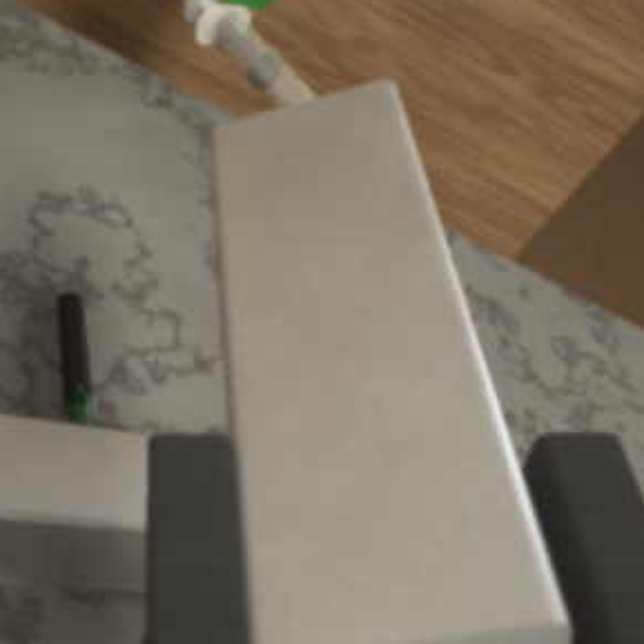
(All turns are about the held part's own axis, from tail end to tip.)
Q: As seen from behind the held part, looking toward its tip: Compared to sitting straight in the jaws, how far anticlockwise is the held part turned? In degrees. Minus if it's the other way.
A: +16

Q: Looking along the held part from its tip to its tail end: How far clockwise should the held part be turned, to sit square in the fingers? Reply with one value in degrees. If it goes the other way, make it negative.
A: -16

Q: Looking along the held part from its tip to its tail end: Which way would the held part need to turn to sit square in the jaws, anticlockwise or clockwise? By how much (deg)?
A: Anticlockwise, 16°
